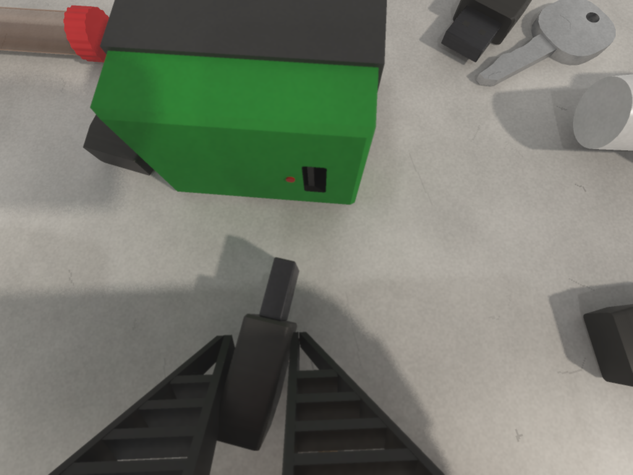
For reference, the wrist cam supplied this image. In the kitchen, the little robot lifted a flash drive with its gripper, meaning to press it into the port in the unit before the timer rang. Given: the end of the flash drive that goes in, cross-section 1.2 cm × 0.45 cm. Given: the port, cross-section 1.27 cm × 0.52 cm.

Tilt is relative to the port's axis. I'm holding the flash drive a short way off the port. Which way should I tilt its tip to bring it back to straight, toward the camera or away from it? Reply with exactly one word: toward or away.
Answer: away
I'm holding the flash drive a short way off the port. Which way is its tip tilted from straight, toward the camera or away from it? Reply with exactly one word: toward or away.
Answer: toward
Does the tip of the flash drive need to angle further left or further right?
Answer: Further left
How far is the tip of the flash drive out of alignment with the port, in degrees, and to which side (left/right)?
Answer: 8 degrees, right
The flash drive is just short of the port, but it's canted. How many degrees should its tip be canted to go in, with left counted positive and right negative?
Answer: +8°
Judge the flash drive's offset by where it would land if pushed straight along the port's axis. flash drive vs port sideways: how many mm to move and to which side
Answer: 3.9 mm, right
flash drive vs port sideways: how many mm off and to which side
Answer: 3.9 mm, left
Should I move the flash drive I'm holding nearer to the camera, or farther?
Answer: I should move it nearer.
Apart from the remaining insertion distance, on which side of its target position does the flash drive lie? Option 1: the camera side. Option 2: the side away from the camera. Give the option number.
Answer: 2
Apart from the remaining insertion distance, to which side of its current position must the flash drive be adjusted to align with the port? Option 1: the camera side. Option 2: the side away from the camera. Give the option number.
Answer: 1
